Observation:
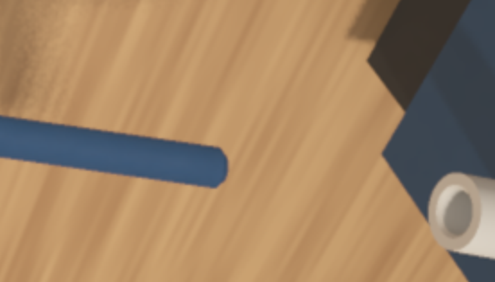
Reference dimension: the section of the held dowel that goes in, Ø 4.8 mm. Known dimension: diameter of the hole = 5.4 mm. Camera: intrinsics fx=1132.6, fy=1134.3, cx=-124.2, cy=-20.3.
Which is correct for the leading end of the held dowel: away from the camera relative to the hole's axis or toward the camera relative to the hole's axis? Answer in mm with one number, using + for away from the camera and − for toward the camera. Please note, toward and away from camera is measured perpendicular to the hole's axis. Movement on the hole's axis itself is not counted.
0

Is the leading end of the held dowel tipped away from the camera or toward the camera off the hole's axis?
Toward

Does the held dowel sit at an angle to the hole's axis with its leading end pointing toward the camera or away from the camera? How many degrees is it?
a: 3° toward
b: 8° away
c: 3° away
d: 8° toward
d

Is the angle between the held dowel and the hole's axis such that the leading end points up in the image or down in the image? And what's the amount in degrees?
Up, 2°

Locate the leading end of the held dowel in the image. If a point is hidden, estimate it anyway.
(223, 168)

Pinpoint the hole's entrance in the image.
(454, 211)

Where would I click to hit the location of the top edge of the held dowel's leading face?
(225, 155)

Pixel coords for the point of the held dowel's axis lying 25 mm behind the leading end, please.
(8, 137)

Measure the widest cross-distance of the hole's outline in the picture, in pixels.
46 px

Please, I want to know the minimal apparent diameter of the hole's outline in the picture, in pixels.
31 px

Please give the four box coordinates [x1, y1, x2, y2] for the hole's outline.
[438, 188, 469, 234]

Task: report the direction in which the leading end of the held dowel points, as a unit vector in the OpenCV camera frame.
[0.99, 0.15, 0.02]

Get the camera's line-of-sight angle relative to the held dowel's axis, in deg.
71°

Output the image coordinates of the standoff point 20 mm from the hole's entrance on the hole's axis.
(300, 183)

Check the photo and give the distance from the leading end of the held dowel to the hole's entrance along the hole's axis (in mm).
30 mm

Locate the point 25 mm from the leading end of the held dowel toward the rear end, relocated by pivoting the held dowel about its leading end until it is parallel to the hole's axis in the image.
(16, 130)

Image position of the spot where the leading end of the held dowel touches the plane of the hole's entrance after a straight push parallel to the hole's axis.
(453, 210)

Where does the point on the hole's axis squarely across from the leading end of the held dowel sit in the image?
(224, 169)

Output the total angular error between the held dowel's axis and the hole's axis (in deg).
9°
